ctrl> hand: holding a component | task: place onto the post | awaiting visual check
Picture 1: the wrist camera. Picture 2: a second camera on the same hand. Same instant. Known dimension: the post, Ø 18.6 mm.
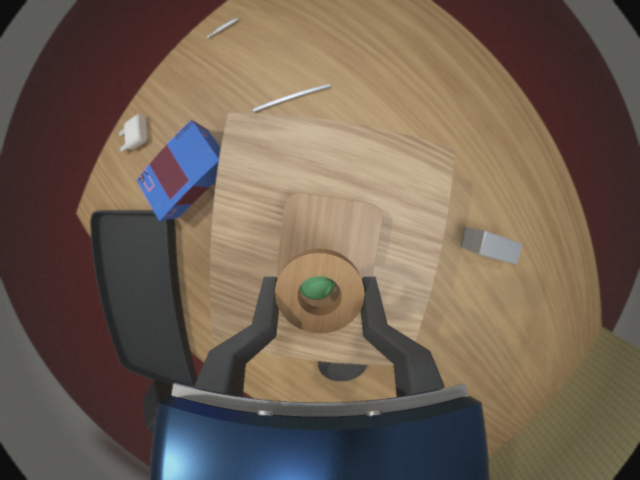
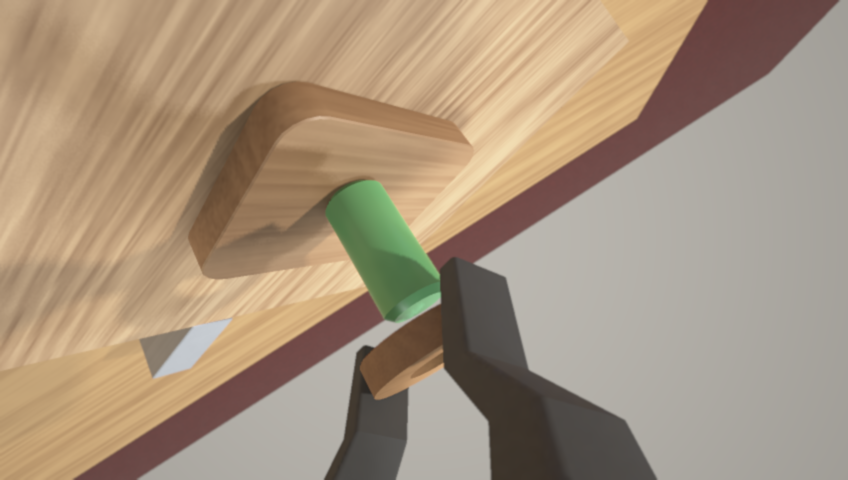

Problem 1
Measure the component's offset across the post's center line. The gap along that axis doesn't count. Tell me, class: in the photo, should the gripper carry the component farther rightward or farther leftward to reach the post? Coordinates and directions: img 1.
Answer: It should carry it farther leftward.
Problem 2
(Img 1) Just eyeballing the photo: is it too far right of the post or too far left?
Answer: It's too far right.
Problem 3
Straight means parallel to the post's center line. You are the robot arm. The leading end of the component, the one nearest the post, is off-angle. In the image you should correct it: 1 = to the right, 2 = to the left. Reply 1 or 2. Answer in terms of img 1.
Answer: 2
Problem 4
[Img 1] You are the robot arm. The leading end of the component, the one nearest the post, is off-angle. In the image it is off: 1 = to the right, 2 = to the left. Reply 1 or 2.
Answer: 1
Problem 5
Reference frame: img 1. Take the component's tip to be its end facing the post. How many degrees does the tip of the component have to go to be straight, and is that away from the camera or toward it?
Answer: 3°, away from the camera
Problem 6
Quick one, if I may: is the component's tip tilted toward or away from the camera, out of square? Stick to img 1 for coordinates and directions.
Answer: Toward
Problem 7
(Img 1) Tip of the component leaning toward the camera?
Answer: Yes
